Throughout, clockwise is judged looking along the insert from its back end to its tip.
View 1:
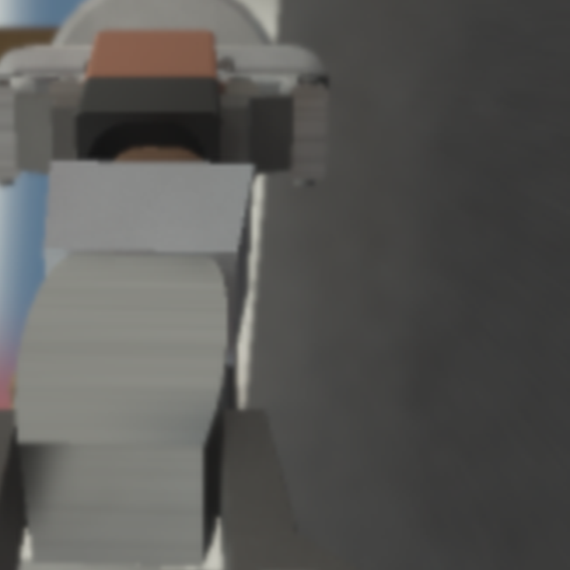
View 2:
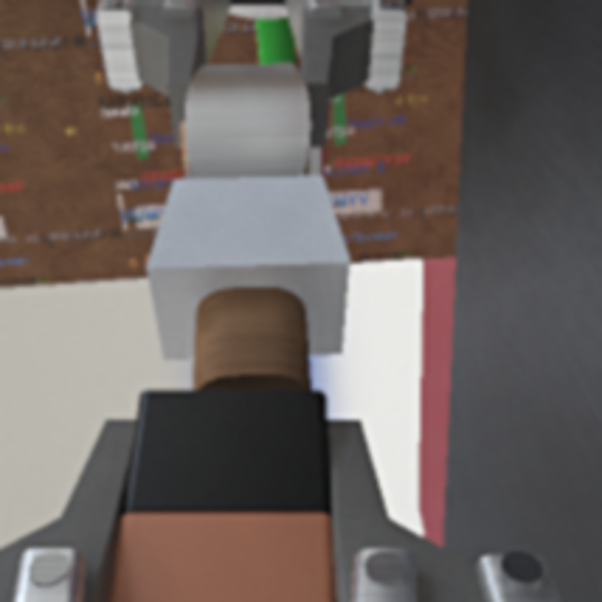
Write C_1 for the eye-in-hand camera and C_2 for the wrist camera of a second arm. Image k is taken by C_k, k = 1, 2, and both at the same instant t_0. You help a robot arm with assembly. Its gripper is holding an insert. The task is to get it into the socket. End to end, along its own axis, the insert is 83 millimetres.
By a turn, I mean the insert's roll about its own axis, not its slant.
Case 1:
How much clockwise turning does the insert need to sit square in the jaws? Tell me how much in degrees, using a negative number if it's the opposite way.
0
